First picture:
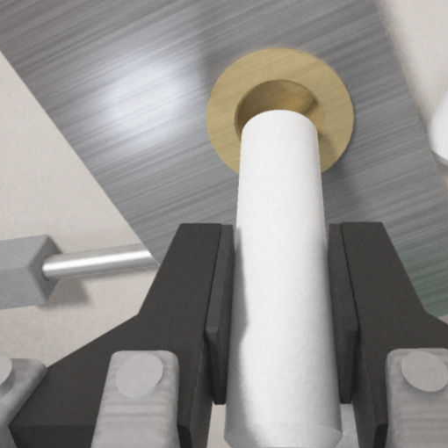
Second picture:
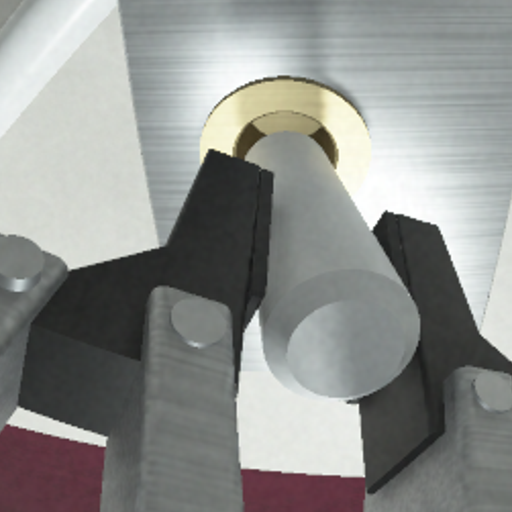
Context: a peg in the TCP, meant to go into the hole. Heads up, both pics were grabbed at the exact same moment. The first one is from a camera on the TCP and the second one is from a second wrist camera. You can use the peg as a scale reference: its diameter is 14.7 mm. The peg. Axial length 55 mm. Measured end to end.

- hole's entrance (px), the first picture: [279, 122]
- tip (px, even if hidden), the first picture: [279, 130]
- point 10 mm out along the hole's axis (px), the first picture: [279, 145]
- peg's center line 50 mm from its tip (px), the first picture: [282, 409]
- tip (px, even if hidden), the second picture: [284, 170]
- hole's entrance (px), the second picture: [285, 157]
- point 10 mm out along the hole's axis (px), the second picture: [283, 191]
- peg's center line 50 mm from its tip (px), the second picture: [336, 322]
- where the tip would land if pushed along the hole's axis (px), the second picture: [285, 157]
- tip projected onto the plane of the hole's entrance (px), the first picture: [279, 122]
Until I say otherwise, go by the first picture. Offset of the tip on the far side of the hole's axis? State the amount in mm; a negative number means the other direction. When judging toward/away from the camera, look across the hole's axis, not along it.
-0.1
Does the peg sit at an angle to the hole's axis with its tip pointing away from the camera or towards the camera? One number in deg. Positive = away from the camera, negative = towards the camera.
-19.5
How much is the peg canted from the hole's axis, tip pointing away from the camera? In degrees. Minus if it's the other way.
-19.5
